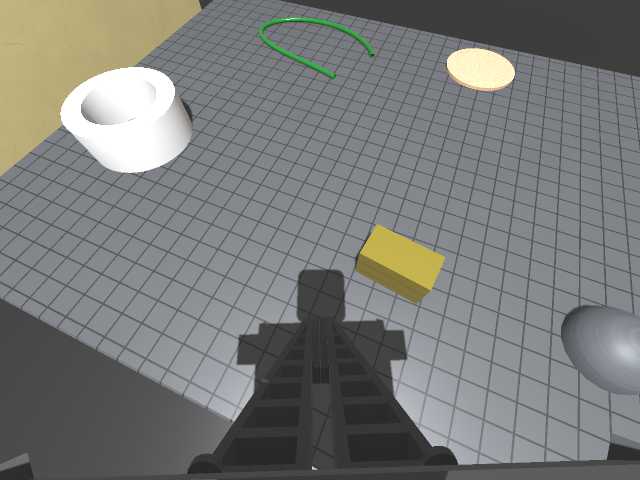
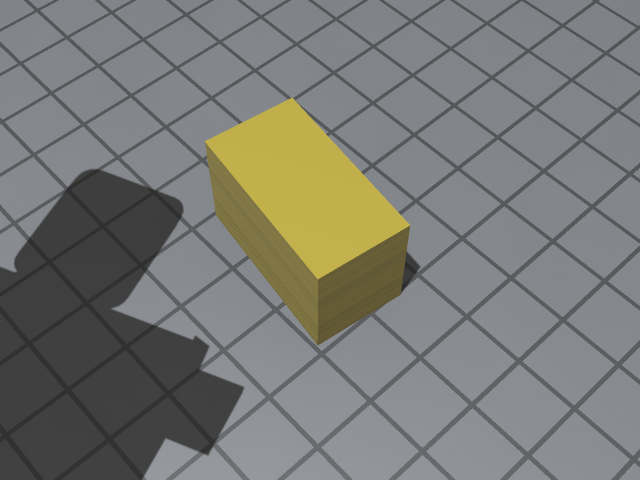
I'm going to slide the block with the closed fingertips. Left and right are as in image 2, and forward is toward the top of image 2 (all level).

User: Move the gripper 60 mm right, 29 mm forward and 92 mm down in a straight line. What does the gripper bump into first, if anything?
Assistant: Nothing
